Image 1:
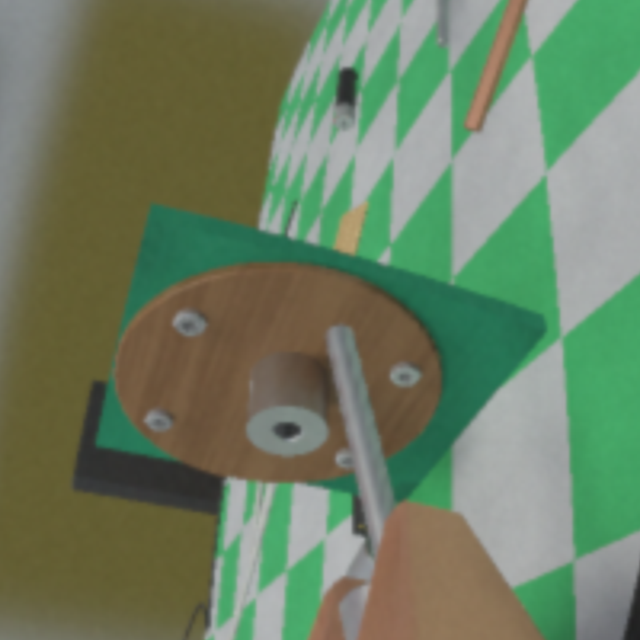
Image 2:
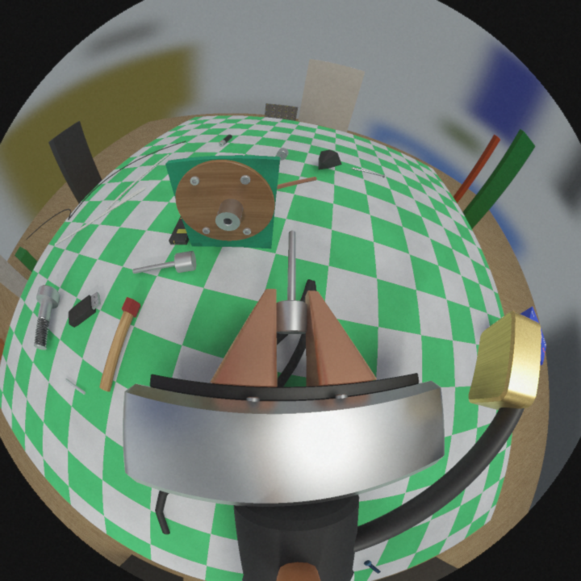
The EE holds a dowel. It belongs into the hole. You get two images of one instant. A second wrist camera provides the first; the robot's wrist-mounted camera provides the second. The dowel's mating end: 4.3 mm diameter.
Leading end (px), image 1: (338, 331)
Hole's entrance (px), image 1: (287, 431)
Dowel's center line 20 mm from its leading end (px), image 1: (363, 438)
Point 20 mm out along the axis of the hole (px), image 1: (284, 516)
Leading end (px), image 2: (292, 231)
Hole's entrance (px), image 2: (227, 221)
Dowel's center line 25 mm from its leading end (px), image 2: (291, 270)
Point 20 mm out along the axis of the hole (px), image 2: (221, 244)
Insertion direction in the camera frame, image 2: [-0.02, -0.88, 0.48]
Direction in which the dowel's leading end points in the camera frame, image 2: [0.01, -0.95, 0.31]
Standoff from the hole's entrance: 11 mm
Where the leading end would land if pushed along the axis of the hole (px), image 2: (291, 219)
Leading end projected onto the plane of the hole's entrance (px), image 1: (338, 283)
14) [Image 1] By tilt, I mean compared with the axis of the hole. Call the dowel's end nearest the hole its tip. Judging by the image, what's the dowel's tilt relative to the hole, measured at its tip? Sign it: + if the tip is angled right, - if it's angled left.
-10°
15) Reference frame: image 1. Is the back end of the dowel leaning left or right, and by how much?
Right, 10°
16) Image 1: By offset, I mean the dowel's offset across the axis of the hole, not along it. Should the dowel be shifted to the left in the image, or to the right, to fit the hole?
It should be shifted to the left.
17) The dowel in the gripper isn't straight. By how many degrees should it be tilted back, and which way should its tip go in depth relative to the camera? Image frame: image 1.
4°, tip away from the camera
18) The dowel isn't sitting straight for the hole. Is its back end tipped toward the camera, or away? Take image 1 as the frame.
Away
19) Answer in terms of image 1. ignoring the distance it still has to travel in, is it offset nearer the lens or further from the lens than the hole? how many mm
nearer the lens, 41 mm
